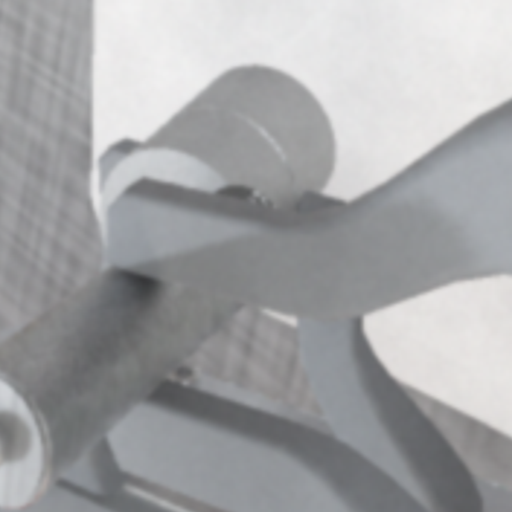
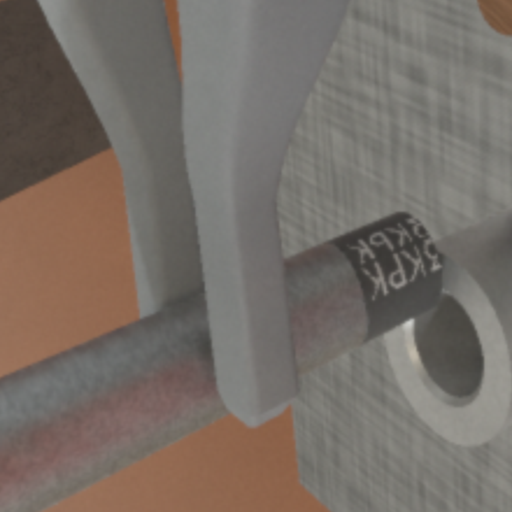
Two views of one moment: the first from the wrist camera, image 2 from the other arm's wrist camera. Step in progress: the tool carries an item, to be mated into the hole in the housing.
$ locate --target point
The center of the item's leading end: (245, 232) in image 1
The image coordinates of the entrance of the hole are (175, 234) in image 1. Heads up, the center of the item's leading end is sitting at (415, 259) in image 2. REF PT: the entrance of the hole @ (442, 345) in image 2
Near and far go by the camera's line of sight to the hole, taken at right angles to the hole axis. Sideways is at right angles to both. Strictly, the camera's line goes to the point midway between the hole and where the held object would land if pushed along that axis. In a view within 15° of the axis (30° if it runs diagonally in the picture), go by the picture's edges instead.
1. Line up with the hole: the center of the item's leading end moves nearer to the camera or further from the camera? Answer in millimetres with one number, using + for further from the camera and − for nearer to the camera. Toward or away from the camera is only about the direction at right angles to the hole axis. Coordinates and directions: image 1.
7
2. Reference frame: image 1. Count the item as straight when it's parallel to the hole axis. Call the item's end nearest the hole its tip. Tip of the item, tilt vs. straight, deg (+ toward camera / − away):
-3°
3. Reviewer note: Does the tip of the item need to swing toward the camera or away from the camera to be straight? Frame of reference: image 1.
The tip needs to swing 3° toward the camera.
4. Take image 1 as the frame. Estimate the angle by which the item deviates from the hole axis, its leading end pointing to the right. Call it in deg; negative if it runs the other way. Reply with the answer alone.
7
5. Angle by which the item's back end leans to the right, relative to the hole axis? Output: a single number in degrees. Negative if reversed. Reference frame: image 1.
-7
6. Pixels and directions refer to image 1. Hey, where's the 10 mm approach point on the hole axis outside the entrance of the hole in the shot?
(134, 280)
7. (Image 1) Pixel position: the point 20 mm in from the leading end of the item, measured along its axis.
(152, 308)
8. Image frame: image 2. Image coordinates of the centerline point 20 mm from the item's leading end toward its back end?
(242, 339)
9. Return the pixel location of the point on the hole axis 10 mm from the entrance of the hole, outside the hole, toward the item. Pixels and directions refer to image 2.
(368, 387)
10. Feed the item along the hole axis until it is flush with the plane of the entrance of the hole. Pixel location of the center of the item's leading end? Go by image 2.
(420, 256)
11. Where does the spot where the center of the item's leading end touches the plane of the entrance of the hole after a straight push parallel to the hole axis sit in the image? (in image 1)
(247, 229)
